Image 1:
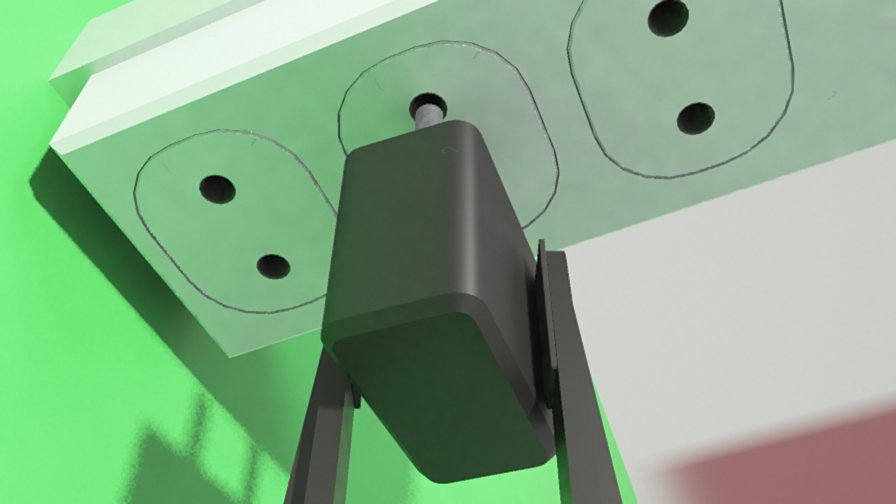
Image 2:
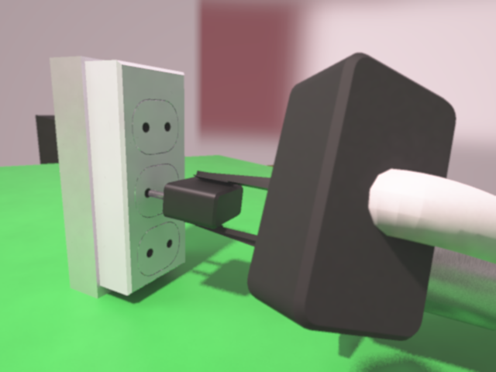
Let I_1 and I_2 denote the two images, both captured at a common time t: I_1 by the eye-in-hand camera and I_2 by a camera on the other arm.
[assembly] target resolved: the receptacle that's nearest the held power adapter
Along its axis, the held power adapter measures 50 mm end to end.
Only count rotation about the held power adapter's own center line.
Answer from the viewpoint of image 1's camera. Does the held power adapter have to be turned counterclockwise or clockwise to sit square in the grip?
Clockwise
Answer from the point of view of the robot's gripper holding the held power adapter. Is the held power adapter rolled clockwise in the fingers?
No
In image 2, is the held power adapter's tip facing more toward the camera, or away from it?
Away
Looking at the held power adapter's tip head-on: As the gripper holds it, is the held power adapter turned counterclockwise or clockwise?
Clockwise
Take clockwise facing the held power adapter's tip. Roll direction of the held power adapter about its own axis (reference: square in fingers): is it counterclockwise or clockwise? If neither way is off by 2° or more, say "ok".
Clockwise
